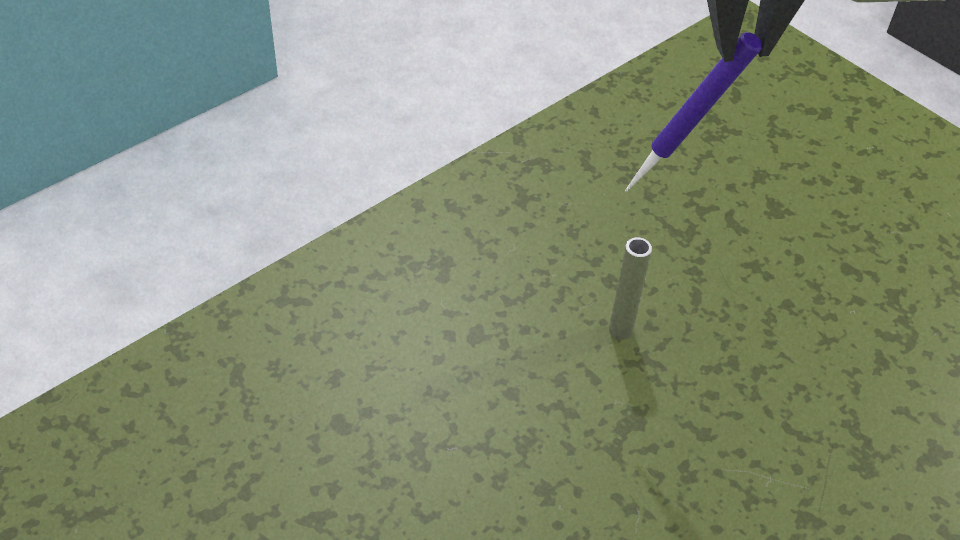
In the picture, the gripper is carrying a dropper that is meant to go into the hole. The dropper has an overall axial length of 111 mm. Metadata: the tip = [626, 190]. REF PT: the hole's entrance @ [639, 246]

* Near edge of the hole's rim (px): [637, 253]
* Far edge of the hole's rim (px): [640, 239]
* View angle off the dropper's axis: 48°

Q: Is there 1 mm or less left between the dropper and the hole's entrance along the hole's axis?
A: No
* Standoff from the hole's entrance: 42.8 mm
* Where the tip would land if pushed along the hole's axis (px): [615, 248]

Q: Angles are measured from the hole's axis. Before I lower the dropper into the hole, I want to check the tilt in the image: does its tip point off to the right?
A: No

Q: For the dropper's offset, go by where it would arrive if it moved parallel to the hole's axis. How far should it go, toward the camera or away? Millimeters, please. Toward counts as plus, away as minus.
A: -4.5 mm

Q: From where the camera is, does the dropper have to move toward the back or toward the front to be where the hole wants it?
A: back

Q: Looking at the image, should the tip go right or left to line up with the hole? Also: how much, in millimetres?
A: Right, 12.1 mm

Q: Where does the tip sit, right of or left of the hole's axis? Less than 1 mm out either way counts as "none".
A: Left

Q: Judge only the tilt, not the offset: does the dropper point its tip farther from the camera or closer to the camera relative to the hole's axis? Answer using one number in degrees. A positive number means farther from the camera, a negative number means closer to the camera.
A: +2
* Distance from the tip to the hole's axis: 12.9 mm
